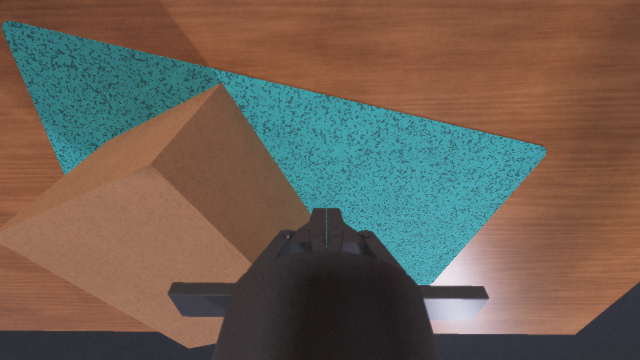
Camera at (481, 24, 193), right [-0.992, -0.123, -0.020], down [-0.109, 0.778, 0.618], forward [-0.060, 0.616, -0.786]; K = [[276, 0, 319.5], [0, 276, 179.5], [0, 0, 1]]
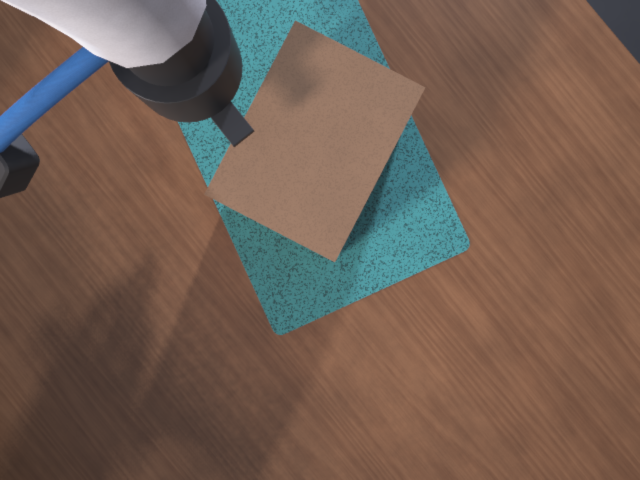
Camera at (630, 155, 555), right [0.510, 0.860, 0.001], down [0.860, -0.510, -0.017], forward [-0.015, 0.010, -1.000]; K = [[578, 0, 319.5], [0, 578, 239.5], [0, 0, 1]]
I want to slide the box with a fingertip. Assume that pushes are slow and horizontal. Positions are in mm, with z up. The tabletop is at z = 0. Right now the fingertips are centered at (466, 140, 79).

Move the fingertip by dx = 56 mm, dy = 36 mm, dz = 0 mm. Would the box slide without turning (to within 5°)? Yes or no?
Yes

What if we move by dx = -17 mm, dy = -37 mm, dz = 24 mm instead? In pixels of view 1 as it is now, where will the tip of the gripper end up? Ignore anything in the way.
(376, 200)

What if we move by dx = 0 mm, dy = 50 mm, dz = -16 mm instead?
(317, 247)

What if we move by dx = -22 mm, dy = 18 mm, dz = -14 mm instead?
(354, 222)

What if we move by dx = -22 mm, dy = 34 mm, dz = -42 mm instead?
(348, 209)

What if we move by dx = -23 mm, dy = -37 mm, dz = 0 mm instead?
(382, 169)

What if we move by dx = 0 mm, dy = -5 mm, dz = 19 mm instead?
(327, 234)

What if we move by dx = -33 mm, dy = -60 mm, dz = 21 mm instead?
(427, 157)

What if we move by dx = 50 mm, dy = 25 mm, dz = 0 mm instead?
(241, 236)
